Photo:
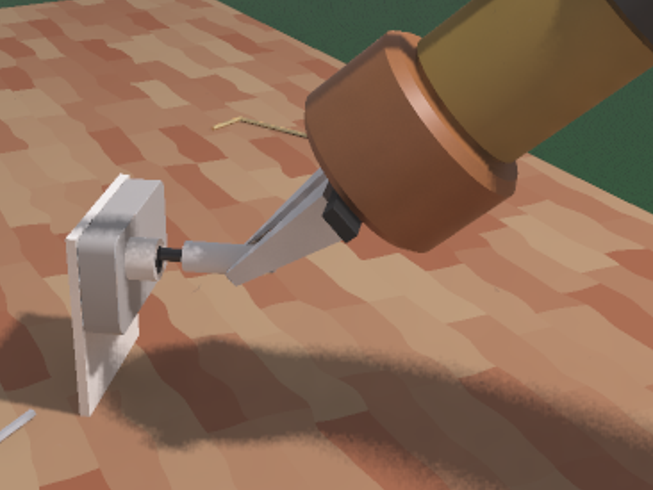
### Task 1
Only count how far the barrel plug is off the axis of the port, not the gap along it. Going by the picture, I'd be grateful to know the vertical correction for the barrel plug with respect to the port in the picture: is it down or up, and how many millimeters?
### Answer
Down, 2.4 mm

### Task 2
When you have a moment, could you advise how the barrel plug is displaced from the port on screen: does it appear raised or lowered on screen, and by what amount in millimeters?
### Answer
Raised, 2.4 mm

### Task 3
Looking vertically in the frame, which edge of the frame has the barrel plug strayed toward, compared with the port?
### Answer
The top edge
